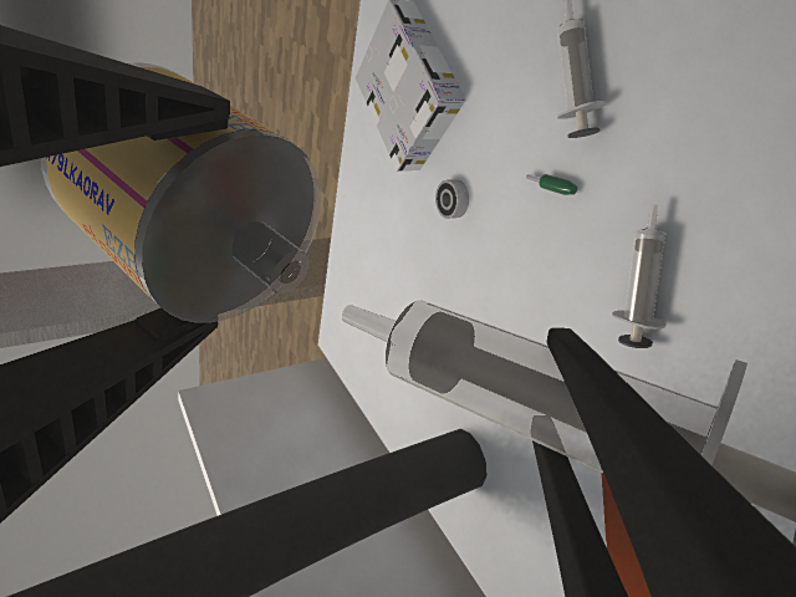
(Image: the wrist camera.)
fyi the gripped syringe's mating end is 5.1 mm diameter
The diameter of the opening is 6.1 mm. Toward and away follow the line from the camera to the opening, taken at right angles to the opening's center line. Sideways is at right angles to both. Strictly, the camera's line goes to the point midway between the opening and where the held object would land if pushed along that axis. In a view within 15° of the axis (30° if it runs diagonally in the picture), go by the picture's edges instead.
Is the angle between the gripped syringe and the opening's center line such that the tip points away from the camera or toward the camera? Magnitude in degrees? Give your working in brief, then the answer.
If it were straight, the gripped syringe would be seen about 60° from end-on
It's seen about 55° from end-on
Its rear end leans 60 - 55 = 5° toward the camera, so its tip points away from the camera
Final answer: away, 5°
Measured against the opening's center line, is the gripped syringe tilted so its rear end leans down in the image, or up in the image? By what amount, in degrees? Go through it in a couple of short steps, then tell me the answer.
Tip at [347, 313]
50 mm back along its center line: [564, 402]
If it were straight, that would be at [537, 459]
The difference has a component of 60.9 px up in the image
At about 5.6 px/mm, that's 60.9 / 5.6 = 10.9 mm
Its rear end leans asin(10.9 / 50) = 13° that way, so its tip points down in the image
Final answer: up, 13°
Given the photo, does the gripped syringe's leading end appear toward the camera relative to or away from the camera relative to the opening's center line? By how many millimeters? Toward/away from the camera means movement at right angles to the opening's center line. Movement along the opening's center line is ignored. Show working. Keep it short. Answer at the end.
Tip at [347, 313], opening at [290, 272]
Gap along the axis ≈ 17.1 mm
Pushed straight in, it lands at [298, 275]
Its miss has a component of 8.0 px away from the camera
Scale that way ≈ 2.56 px/mm
Offset = 8.0 / 2.56 = 3.1 mm
Final answer: away, 3.1 mm
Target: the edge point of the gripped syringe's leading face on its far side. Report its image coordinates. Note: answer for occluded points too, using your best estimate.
[352, 316]
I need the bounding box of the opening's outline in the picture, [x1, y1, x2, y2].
[280, 261, 300, 283]
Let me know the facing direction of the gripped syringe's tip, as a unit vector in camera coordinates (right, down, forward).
[-0.80, -0.29, 0.53]
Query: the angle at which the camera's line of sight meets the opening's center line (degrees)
53°
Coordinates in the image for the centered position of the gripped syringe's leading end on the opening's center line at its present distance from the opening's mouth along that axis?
[340, 311]
